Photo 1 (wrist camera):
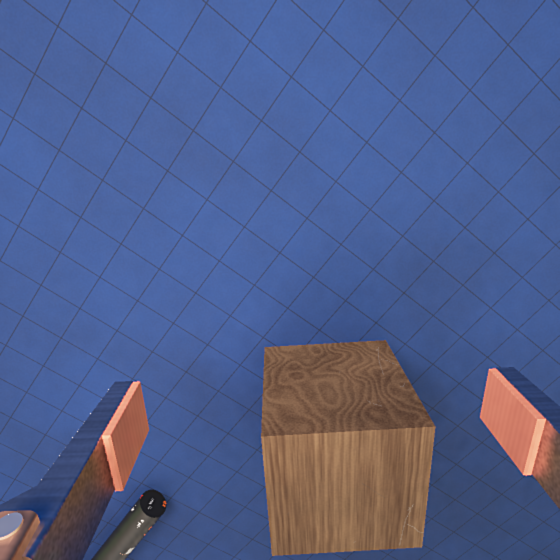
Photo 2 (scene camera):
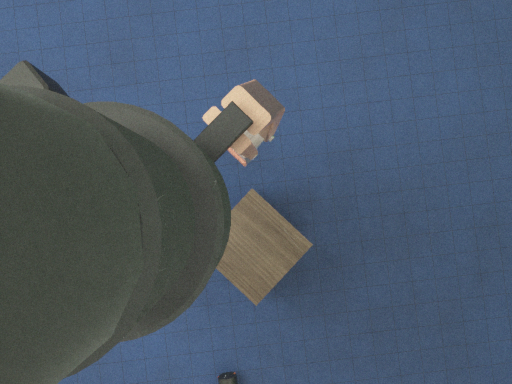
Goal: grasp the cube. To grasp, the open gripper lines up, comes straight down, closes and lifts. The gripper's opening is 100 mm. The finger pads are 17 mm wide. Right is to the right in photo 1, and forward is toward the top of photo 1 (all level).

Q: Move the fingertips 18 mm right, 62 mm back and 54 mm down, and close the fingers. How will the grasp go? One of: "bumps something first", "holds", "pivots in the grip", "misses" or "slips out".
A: holds

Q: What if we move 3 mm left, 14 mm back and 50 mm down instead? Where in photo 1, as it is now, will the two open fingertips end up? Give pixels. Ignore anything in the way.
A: (178, 355) and (409, 347)

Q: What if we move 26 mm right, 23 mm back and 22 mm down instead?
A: (241, 416) and (508, 406)

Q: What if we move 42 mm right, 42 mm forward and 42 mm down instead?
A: (284, 231) and (557, 222)

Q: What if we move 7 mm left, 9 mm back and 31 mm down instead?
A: (156, 371) and (418, 362)

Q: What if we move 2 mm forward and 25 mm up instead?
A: (110, 469) and (540, 453)

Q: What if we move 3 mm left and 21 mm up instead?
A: (103, 462) and (515, 446)

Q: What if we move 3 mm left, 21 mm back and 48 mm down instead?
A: (180, 371) and (409, 363)
